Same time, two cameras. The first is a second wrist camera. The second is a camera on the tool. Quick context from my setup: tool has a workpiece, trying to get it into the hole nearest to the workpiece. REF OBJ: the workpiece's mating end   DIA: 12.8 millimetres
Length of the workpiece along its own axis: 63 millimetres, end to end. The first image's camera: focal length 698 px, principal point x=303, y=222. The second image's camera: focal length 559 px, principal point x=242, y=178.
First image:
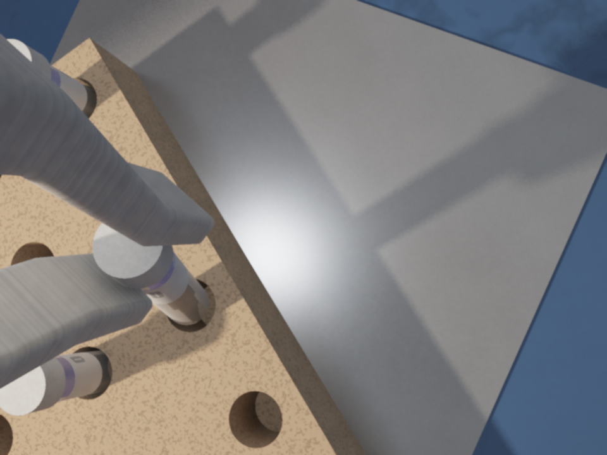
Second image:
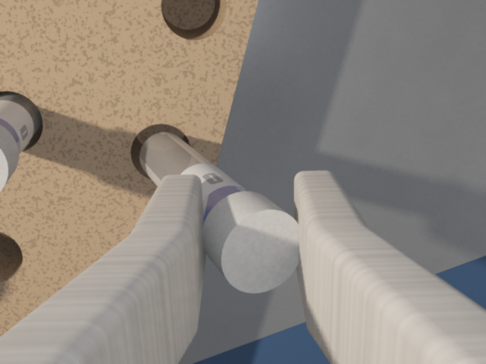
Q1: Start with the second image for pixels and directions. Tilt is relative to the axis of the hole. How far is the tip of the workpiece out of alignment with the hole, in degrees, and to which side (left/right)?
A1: 15 degrees, left
